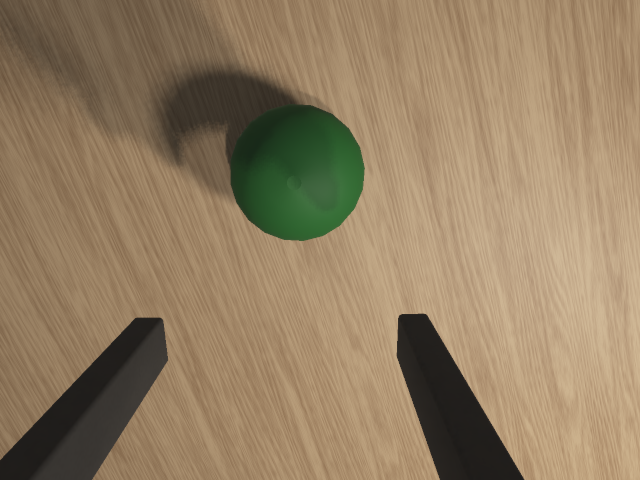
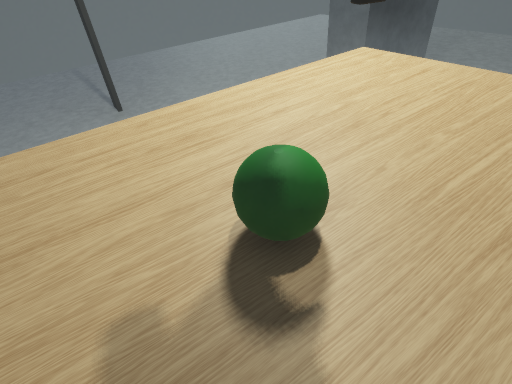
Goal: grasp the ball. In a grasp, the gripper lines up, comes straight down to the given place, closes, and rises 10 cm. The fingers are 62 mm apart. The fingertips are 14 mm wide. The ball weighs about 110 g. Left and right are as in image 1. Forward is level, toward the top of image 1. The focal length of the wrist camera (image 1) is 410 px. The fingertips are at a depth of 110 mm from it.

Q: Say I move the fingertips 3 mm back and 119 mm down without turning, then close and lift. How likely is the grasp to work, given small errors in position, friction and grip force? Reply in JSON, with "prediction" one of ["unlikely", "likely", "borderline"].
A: {"prediction": "unlikely"}
